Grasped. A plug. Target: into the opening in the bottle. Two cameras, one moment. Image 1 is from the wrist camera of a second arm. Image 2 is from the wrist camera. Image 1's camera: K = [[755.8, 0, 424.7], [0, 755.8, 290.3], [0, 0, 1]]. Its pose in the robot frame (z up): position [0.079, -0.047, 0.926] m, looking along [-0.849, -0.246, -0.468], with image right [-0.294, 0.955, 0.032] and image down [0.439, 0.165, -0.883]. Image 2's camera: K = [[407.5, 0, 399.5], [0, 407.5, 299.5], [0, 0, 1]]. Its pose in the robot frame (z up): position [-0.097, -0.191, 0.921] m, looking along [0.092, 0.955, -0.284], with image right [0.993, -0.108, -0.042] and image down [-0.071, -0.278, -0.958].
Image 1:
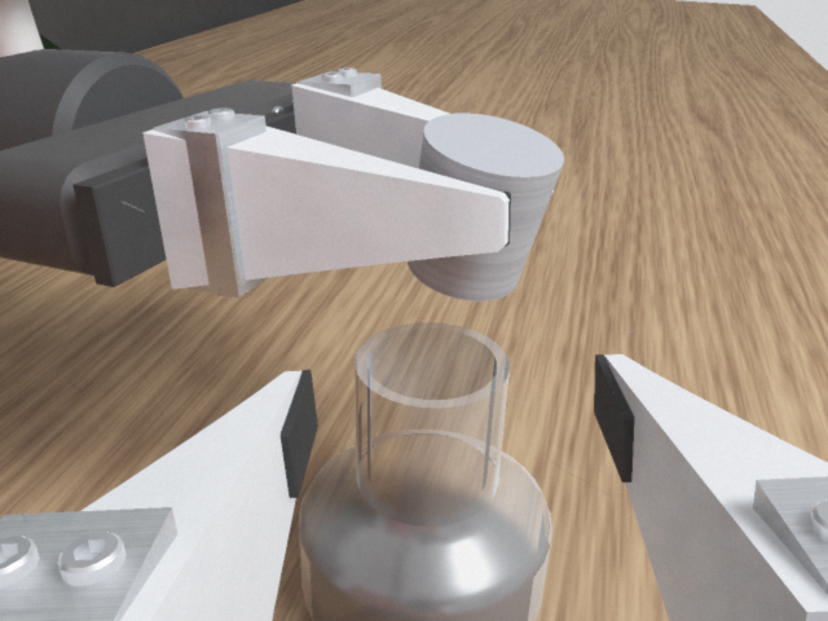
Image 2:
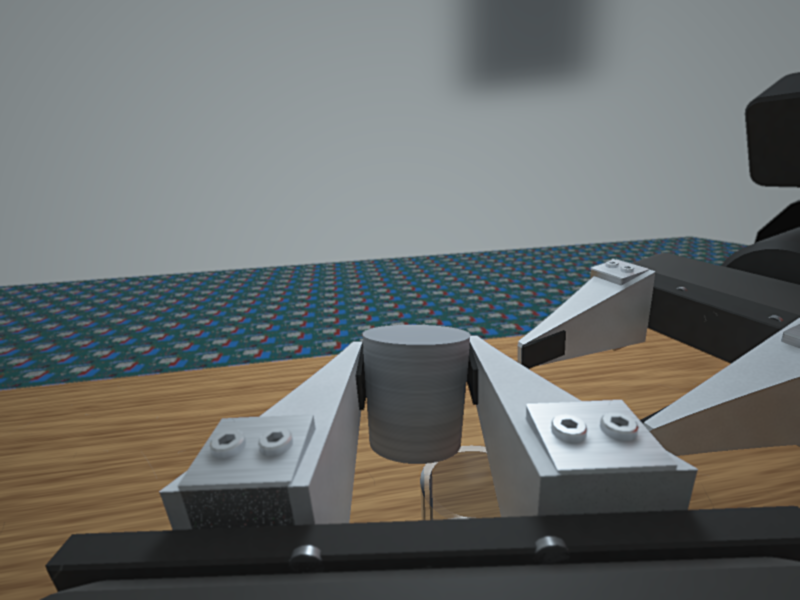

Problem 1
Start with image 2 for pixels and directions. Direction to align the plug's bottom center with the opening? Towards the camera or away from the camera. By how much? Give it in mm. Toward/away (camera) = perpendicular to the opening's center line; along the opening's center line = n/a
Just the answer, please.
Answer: away, 2.5 mm
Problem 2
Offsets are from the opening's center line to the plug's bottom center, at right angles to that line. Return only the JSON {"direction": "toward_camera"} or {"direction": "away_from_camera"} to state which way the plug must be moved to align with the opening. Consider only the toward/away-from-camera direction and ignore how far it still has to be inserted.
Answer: {"direction": "away_from_camera"}
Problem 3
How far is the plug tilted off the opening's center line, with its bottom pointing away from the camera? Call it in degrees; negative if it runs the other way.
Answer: -11
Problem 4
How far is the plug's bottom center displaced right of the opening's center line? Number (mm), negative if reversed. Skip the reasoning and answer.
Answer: -19.0
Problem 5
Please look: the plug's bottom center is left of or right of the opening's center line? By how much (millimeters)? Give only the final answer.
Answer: left, 19.0 mm
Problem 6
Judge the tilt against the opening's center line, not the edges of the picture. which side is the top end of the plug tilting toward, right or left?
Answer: right
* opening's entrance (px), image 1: (432, 361)
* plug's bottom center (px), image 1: (462, 267)
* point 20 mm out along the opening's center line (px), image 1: (435, 285)
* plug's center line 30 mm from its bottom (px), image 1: (490, 156)
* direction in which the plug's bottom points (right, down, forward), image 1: [-0.18, 0.81, 0.56]
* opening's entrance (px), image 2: (477, 481)
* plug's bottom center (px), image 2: (415, 441)
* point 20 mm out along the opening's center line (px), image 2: (477, 426)
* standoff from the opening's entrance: 16.0 mm
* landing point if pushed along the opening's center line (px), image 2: (416, 485)
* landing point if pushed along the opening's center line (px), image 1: (459, 323)
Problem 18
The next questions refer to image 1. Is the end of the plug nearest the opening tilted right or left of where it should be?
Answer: left
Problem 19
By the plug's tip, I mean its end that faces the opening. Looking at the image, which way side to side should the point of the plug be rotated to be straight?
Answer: Right
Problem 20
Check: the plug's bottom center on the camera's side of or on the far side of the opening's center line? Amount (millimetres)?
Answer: far side, 18.2 mm
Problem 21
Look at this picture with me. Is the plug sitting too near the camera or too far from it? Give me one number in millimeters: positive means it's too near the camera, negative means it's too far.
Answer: -18.2 mm
